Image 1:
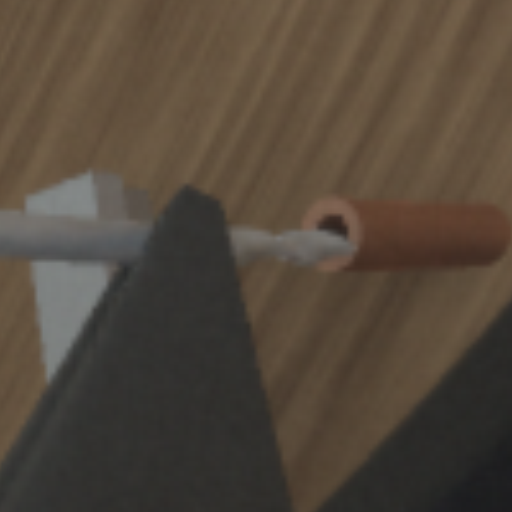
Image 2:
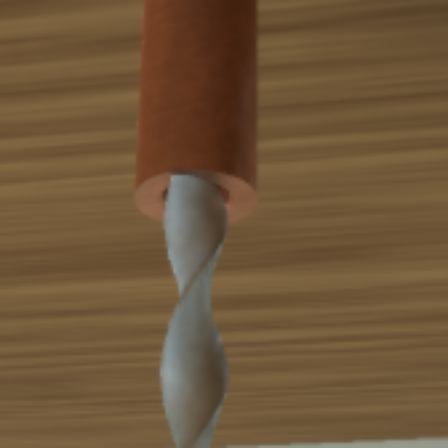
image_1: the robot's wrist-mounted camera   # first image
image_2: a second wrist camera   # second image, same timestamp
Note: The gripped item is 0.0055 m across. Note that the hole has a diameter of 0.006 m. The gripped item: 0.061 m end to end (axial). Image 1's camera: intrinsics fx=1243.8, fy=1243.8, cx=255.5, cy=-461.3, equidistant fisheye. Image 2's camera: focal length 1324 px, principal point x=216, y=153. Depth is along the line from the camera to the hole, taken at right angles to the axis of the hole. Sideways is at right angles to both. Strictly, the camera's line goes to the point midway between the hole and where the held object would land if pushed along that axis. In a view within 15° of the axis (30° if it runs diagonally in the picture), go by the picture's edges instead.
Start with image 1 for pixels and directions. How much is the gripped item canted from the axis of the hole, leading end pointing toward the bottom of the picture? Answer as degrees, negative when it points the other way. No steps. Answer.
-0.5

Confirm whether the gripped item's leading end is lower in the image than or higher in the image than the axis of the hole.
lower

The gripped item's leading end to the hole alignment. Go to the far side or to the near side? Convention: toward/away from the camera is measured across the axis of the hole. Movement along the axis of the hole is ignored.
far side

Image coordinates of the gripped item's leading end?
x=340, y=248

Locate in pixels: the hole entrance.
x=330, y=234

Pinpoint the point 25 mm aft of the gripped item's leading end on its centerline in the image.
x=211, y=246

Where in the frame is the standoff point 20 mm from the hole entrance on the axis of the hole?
x=230, y=230

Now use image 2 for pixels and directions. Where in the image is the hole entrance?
x=196, y=199

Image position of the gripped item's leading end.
x=196, y=186

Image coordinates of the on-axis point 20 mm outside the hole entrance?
x=190, y=417

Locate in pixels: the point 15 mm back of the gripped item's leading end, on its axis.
x=194, y=348

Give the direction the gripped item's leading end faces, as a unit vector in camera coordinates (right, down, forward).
[0.00, -0.87, 0.50]

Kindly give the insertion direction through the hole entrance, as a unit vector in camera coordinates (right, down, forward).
[0.01, -0.87, 0.50]

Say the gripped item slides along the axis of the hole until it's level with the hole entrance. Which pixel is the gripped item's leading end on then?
x=196, y=184

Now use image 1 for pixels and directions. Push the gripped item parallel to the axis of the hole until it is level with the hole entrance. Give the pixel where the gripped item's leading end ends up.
x=341, y=248

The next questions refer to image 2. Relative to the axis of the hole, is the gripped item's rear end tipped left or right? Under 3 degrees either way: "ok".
ok

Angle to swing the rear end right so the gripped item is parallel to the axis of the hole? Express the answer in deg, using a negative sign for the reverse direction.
-0.6
